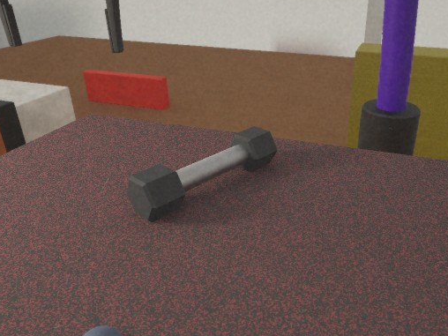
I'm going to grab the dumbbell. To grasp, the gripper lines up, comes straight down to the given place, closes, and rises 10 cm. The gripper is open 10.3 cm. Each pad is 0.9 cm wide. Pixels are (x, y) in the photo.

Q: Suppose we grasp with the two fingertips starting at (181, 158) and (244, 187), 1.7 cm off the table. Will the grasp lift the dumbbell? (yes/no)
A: yes
